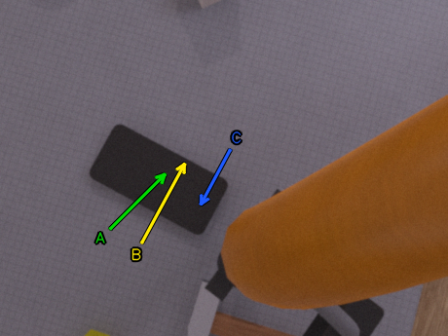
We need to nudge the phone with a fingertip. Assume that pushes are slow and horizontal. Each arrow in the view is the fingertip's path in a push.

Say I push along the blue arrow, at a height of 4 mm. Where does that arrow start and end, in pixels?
From (230, 149) to (201, 204)

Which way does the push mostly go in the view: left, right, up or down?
down

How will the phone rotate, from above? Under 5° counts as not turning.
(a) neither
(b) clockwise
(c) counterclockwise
b
